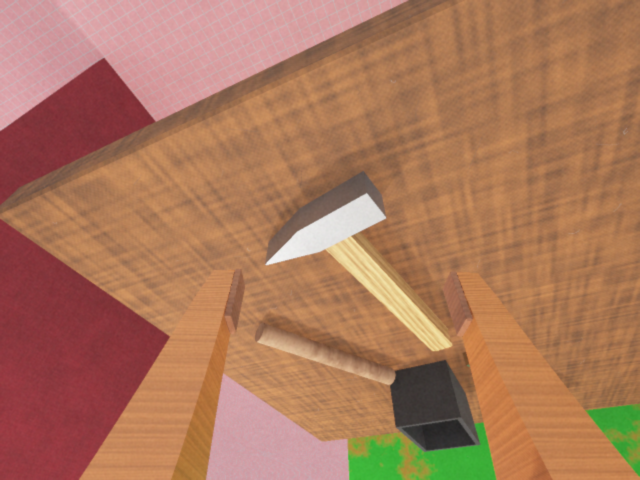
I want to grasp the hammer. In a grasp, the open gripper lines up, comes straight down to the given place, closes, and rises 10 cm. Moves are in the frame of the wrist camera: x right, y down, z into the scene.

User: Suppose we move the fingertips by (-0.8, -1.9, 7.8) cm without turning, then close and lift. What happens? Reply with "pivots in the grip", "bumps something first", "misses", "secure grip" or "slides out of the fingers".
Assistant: secure grip
